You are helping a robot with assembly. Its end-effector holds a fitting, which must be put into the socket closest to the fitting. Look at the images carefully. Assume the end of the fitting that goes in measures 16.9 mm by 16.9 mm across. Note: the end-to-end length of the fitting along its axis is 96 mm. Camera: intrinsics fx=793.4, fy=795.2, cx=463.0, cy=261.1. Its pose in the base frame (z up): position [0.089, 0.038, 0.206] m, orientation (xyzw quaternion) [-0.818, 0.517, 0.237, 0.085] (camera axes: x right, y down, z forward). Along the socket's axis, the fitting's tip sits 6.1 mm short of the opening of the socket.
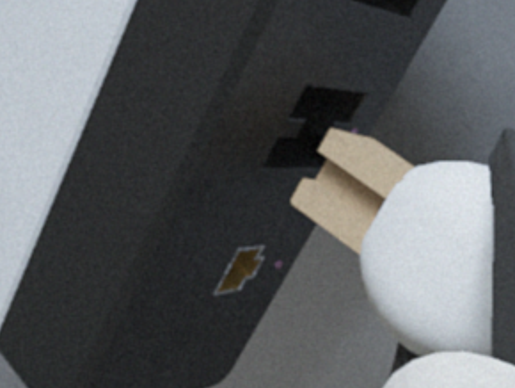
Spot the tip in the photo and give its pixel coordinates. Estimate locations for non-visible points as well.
[331, 168]
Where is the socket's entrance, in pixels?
[315, 130]
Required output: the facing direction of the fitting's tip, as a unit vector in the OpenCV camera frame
[-0.79, -0.56, 0.27]
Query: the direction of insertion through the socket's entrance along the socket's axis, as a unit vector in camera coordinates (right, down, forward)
[-0.71, -0.64, 0.31]
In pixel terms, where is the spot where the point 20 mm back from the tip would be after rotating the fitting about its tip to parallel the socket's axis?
[398, 229]
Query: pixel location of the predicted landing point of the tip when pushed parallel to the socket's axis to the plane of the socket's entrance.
[311, 150]
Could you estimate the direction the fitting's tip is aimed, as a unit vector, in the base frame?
[0.14, 0.99, 0.08]
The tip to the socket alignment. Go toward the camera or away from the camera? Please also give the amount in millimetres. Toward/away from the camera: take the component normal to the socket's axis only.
3.9 mm toward
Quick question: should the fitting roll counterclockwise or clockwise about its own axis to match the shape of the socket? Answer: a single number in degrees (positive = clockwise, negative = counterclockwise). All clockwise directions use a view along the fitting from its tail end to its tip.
-8
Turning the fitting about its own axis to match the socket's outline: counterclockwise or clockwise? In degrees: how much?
8 deg counterclockwise
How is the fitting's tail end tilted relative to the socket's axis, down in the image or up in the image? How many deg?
7 deg up
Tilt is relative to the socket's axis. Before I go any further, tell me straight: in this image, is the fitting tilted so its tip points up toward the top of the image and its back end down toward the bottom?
No
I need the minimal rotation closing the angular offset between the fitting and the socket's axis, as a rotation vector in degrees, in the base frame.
[-5, 1, -5]
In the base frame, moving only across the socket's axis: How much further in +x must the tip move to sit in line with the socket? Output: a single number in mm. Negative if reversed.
4.7
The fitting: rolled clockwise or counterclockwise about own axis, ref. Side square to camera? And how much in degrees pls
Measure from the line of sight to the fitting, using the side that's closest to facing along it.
13 deg counterclockwise
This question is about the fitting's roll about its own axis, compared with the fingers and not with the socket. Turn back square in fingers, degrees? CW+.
-16°
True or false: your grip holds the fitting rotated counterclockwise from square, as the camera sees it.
False
